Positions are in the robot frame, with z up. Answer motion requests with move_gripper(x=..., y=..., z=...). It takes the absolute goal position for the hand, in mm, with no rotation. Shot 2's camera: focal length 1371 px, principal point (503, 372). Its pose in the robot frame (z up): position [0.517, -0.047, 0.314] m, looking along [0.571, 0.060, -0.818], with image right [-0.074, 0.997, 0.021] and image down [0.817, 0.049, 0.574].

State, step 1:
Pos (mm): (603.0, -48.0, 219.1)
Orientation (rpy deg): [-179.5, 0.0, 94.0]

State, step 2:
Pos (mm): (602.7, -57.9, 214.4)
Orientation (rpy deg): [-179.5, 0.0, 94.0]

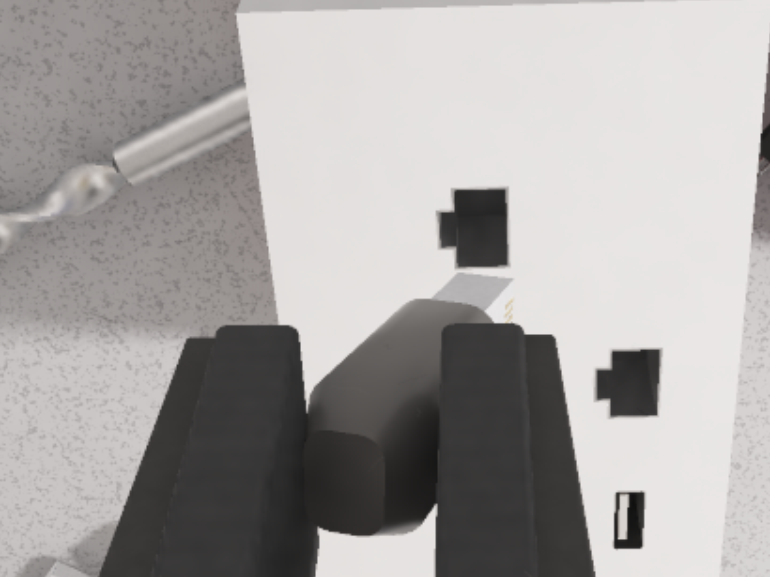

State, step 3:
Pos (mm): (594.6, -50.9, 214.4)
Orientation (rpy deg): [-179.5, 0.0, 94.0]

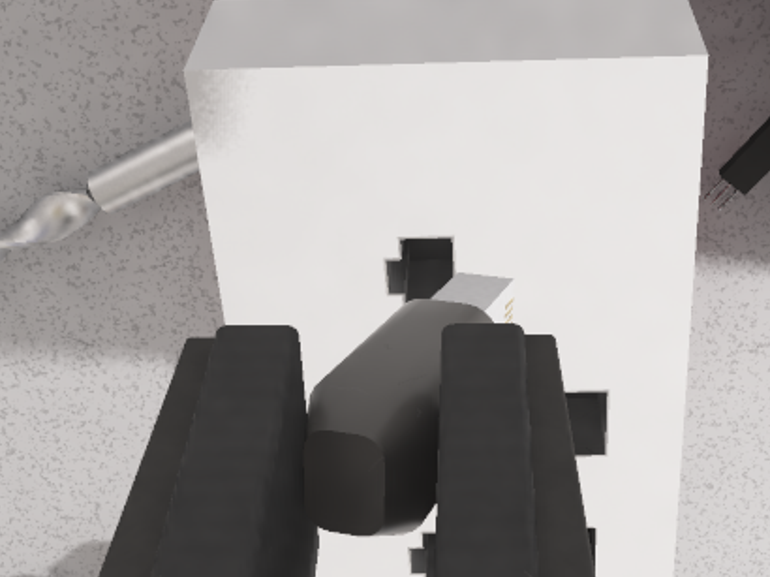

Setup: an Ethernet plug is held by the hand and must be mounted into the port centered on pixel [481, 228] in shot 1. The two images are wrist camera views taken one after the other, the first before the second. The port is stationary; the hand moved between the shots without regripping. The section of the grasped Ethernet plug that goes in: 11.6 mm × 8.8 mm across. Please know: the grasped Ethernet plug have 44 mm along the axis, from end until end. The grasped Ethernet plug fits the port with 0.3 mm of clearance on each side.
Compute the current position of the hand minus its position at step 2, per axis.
(-8.1, 7.0, 0.0)
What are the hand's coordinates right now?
(594.6, -50.9, 214.4)
